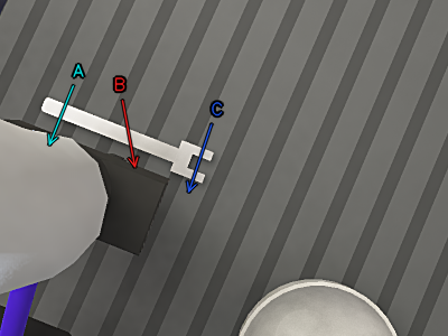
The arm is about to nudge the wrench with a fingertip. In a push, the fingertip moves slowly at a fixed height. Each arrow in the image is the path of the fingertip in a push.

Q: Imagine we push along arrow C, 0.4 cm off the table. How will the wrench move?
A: It slides, and turns clockwise by about 30° (seen from above).
